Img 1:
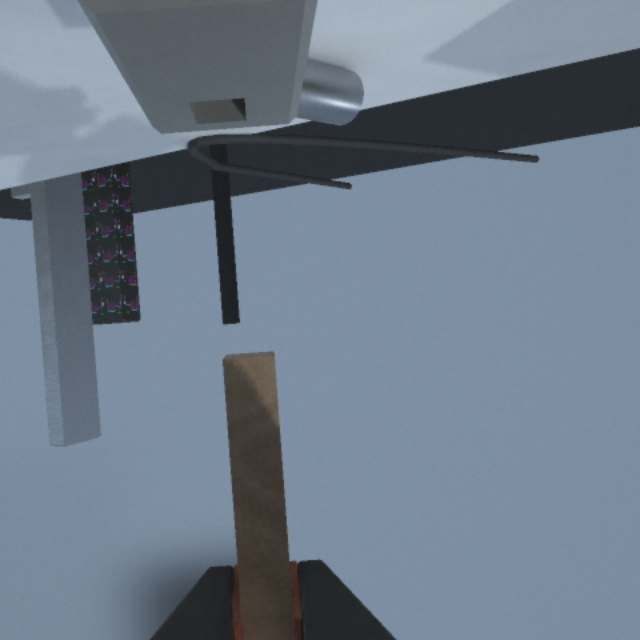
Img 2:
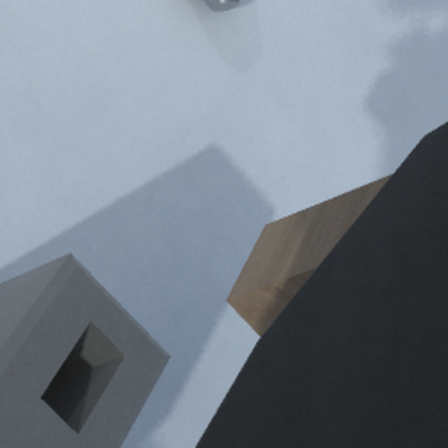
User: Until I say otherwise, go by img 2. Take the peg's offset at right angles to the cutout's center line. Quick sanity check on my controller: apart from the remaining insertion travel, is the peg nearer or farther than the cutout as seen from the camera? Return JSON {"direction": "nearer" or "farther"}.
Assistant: {"direction": "farther"}
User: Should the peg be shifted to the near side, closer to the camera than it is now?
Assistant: Yes
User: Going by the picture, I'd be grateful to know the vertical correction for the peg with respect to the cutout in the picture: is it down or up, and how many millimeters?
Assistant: Down, 4.0 mm
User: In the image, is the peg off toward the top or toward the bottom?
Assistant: Top
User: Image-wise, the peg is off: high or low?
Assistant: High
